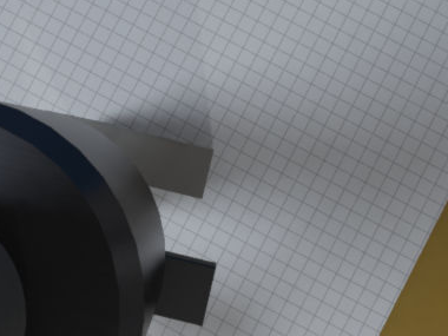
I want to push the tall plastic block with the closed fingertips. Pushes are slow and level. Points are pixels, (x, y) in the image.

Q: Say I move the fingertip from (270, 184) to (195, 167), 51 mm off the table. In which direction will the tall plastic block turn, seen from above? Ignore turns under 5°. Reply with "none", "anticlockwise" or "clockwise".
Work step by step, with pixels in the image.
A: In the image, it goes mostly left.
The center of mass is at (138, 152).
The push's line passes through the center of mass.
Pushing left, through the center of mass, slides it with almost no turn.
Answer: none
